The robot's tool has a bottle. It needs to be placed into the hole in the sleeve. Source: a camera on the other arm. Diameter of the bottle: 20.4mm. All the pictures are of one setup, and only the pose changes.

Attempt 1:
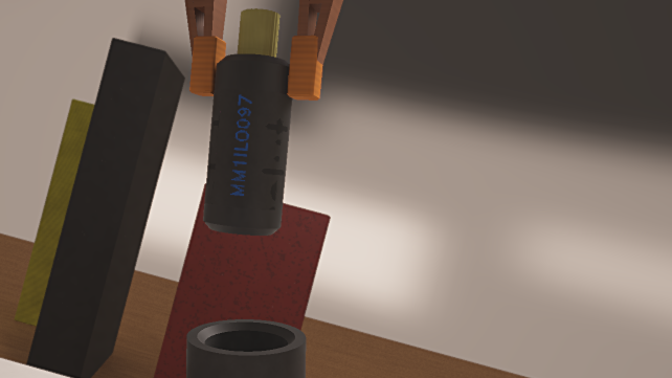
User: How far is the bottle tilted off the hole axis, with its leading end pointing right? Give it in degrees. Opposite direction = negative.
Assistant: -5

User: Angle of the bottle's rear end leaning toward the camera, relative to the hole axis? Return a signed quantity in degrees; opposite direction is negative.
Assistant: 0

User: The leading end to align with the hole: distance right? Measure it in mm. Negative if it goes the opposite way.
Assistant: 1.5

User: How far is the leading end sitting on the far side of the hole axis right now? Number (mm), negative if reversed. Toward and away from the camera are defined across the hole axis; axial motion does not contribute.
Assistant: -4.6
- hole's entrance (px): (246,335)

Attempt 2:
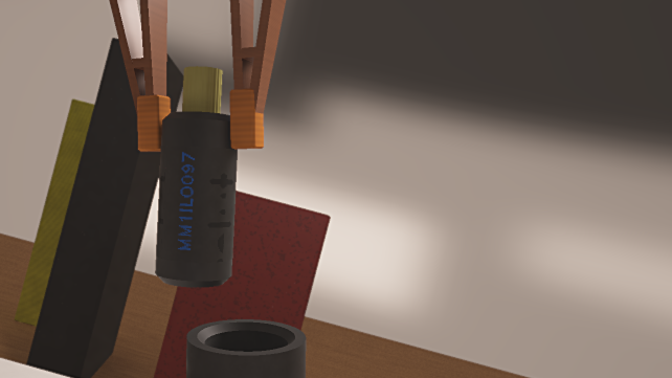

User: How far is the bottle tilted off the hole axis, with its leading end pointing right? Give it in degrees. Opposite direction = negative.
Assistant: -2

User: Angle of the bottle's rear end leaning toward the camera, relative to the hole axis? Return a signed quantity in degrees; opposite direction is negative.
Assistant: -1

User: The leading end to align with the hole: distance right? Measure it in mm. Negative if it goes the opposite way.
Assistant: 14.4

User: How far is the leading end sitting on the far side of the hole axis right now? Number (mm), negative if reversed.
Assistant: -1.0
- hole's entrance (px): (246,335)

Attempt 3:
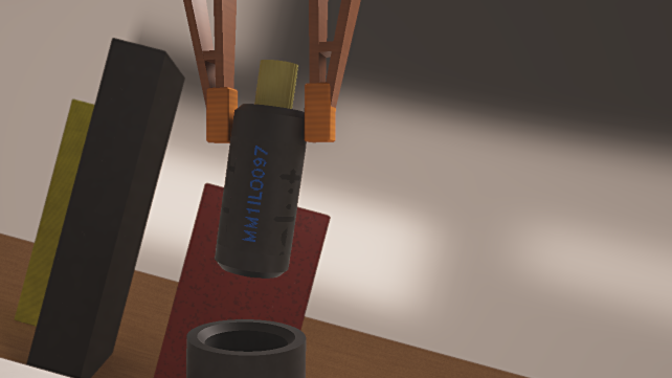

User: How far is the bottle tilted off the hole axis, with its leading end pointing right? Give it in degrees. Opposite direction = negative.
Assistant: -7

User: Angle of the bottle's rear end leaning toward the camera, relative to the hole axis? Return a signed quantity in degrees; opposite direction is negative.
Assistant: 3

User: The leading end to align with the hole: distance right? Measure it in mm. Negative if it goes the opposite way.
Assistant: -1.0

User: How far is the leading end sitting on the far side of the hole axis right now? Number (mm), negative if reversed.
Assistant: 2.4
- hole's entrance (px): (246,335)

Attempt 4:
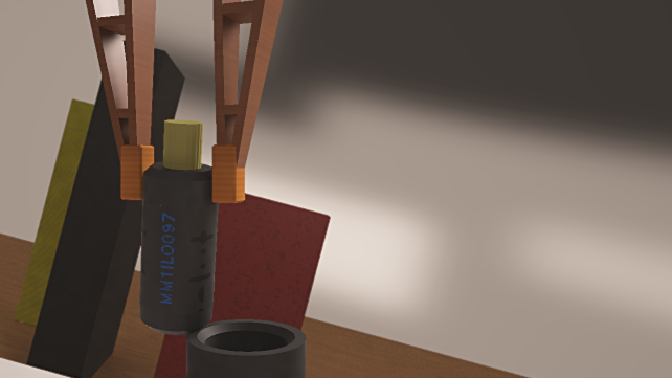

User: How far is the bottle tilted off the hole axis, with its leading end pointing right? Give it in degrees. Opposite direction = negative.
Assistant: -3

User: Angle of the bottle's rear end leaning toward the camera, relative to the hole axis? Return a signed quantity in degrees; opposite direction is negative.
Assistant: 9

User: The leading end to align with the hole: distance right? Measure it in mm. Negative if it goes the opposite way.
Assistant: 19.5

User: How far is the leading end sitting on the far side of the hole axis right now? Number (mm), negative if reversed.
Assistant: 7.8
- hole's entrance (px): (246,335)

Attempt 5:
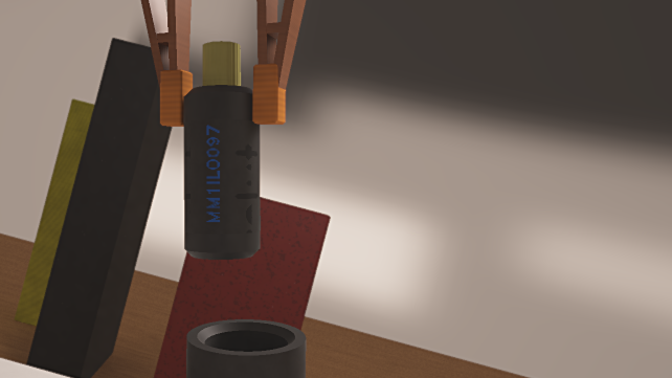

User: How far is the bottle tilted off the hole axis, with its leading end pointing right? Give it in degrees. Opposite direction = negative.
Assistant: 1

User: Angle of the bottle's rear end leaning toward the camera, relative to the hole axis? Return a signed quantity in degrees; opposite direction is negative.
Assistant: -2

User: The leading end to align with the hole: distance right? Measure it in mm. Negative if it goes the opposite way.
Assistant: 6.6

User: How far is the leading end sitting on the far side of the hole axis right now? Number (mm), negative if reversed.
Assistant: -0.5
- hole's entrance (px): (246,335)

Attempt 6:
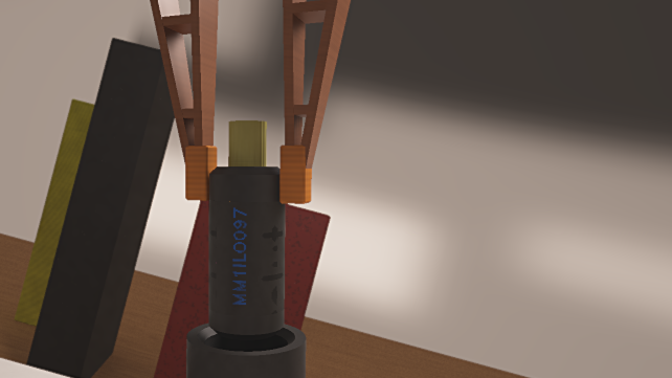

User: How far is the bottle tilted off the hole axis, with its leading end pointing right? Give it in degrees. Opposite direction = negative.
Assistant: 0

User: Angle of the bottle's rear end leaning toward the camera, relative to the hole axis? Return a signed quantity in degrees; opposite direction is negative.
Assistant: 0

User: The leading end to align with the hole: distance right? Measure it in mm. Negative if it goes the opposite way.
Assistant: 0.0

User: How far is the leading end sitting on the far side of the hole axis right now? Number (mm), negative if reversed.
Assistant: 0.0
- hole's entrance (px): (246,335)

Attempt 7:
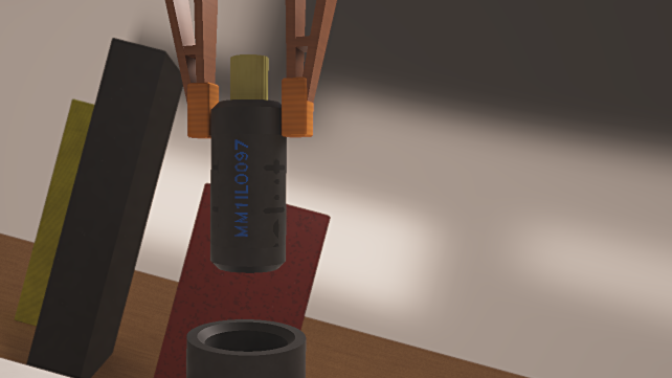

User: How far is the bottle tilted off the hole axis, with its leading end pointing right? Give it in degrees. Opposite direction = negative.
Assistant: 0

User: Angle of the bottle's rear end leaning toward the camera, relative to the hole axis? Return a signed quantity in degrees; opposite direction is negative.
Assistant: 0

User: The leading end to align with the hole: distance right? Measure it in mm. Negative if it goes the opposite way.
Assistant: -0.3

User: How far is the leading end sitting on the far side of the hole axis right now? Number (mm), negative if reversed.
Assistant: 0.8
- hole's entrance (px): (246,335)
